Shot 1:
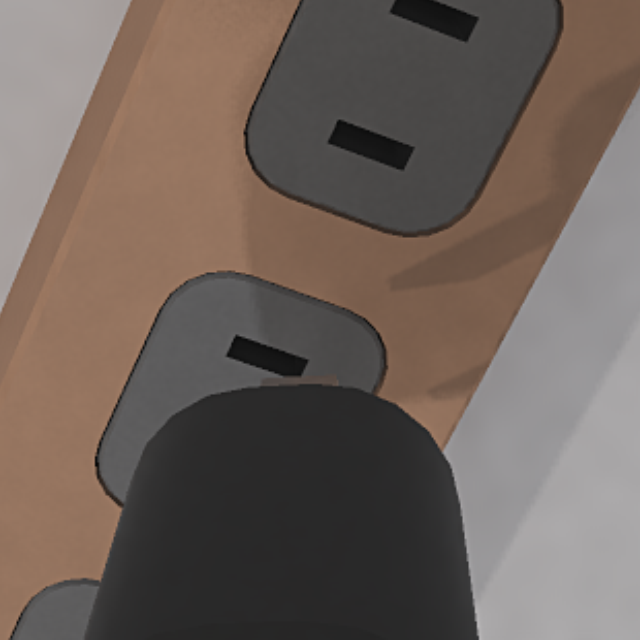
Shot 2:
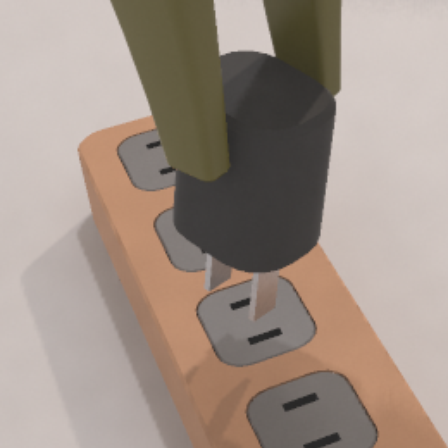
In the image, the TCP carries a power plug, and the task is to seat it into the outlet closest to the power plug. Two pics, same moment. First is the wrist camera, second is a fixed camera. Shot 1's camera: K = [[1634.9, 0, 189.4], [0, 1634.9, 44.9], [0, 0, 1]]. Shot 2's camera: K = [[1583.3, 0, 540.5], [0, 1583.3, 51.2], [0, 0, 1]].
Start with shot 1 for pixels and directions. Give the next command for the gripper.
Tilt the power plug's back end 6° right and 11° away from the camera, pivoting on its leading end. Twist it 28° clockwise, as seen from its back end. Move the power plug 5.3 mm left and 2.1 mm away from the camera. Then slide it straight in.

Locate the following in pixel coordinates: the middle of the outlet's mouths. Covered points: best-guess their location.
(239, 414)

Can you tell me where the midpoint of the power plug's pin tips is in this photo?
(306, 453)

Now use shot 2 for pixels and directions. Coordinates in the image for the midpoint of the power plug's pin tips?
(239, 299)

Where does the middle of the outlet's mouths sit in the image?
(255, 319)

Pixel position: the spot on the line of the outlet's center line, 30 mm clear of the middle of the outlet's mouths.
(236, 207)

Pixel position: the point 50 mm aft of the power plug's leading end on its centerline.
(258, 103)

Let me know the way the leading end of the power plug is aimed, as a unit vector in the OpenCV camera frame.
[-0.17, 0.83, 0.52]

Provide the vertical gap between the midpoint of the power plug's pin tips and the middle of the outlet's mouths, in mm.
10.3 mm

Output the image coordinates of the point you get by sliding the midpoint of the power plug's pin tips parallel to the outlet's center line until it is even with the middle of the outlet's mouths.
(246, 336)

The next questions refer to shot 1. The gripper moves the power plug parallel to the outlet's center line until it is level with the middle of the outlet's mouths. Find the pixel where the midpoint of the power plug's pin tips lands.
(295, 387)

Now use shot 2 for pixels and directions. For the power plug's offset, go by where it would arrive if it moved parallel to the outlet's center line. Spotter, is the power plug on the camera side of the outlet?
Yes

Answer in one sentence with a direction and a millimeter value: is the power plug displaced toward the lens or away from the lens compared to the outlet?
It is displaced 5.1 mm toward the lens.

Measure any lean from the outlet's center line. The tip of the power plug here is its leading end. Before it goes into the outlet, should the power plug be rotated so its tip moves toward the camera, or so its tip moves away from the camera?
It should be rotated so its tip moves toward the camera.

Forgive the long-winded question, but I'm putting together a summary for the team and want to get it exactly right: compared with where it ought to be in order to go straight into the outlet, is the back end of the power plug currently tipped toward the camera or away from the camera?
Toward
